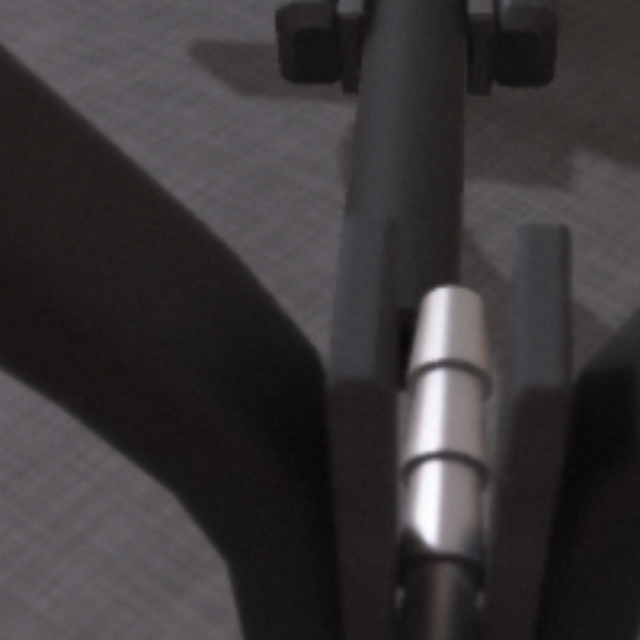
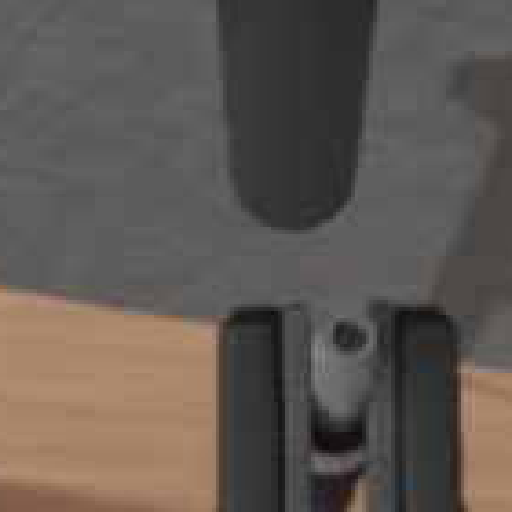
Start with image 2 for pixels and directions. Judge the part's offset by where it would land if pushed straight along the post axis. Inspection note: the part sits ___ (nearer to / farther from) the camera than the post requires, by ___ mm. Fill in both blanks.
Farther from, 10.9 mm
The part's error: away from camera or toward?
Away from the camera.
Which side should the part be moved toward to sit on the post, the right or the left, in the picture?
right
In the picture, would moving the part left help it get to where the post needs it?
No
